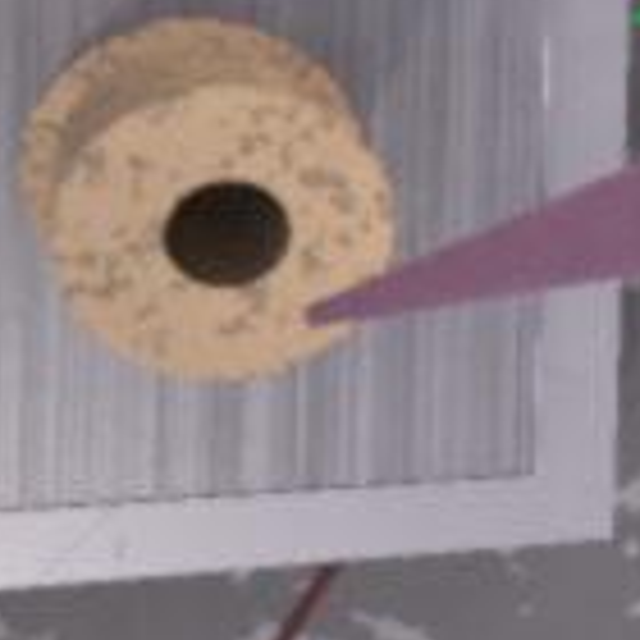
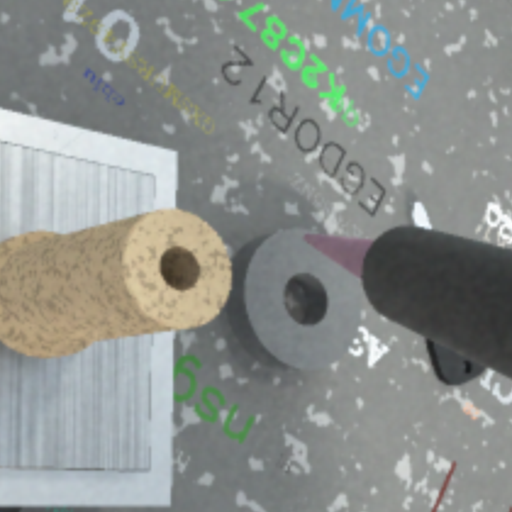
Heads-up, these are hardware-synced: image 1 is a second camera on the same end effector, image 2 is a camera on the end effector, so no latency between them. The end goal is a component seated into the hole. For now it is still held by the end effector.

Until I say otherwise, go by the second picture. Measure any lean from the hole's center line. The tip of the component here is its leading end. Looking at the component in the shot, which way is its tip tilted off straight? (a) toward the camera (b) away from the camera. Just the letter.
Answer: b
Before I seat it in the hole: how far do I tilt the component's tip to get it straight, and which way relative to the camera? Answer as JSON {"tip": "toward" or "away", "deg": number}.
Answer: {"tip": "toward", "deg": 25}
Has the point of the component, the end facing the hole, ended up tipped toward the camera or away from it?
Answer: Away from it
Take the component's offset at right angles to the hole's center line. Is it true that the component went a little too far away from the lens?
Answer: No
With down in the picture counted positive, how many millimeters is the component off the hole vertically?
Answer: -0.7 mm
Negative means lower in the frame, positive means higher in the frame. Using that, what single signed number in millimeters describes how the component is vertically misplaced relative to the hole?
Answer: +0.7 mm
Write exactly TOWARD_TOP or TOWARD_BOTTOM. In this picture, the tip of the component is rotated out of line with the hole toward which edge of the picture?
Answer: TOWARD_TOP
